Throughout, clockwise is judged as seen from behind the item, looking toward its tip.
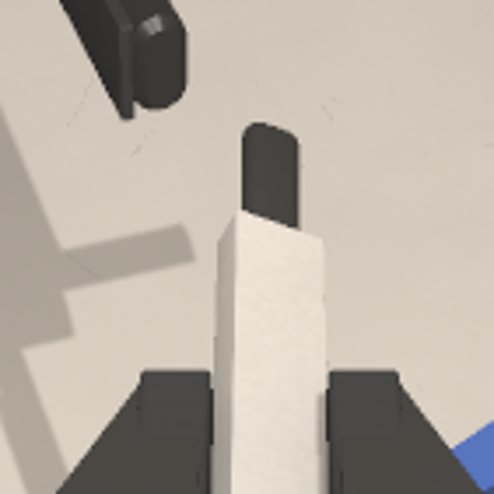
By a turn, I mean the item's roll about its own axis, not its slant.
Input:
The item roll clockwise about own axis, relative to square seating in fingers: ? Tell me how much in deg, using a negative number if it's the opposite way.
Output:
25
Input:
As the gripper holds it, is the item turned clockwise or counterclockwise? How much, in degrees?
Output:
25° clockwise
